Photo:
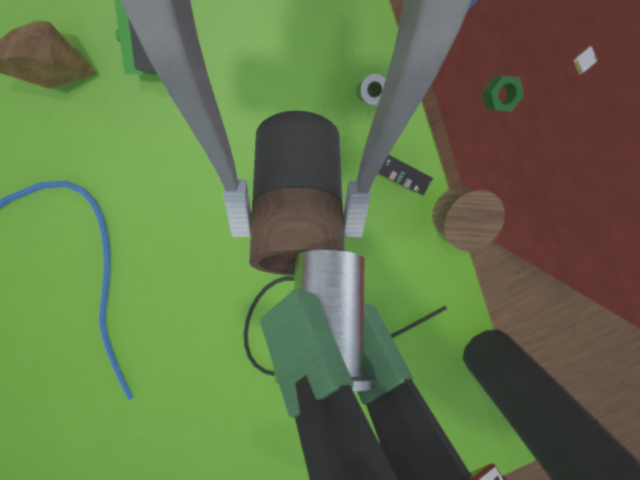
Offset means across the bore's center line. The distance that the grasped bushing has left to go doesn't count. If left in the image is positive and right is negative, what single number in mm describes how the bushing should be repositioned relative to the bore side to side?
+10 mm
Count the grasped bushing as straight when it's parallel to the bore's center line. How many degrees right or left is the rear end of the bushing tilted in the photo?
4° left.
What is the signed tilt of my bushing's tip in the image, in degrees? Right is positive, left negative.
4°
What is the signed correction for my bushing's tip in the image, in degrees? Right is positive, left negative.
-4°
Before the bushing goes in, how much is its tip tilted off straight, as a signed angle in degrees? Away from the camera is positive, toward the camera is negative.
-4°
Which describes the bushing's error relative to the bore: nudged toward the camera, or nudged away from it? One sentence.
It's nudged toward the camera.
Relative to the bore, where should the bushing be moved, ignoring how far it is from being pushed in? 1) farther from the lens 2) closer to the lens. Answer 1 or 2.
1
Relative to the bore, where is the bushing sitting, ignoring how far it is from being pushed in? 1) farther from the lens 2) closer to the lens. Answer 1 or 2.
2
